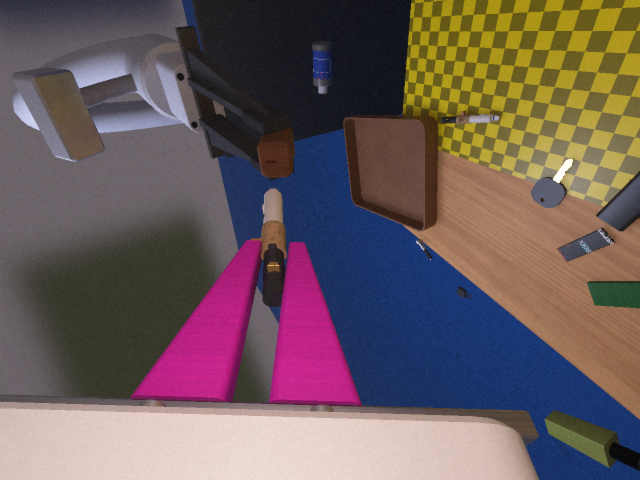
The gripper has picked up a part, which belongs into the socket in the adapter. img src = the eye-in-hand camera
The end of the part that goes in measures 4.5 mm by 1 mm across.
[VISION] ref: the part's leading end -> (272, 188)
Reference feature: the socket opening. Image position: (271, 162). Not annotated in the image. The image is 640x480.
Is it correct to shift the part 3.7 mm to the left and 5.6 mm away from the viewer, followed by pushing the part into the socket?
No. That move goes the wrong way. Swing the part's tail end 7° to the left and 4° away from the viewer, pivoting on its tip. Turn it 4° anticlockwise, as seen from its tail end. Shift the part 3.7 mm to the left and 5.6 mm toward the viewer. Then guide it straight in.

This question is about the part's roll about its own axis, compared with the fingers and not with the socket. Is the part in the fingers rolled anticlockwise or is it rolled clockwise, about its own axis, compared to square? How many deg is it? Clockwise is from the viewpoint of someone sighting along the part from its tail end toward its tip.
Unclear from this view: somewhere between 11° clockwise and 19° anticlockwise. I'd look again from closer, or from another side.

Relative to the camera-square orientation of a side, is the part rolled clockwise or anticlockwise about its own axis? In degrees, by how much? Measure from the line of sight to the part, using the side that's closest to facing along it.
Can't tell exactly from this view: probably between 14° clockwise and 15° anticlockwise. A closer look or another angle would help.

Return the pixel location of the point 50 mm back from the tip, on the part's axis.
(273, 259)

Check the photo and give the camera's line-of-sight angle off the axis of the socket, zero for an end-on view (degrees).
29°

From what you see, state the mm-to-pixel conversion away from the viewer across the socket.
1.8

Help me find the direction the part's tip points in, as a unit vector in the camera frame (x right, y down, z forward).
[-0.12, -0.63, 0.77]

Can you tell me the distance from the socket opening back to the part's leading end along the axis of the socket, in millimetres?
14.5 mm

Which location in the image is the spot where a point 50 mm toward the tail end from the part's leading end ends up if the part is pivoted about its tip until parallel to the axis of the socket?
(256, 262)

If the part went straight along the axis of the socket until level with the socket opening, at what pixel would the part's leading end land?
(276, 173)
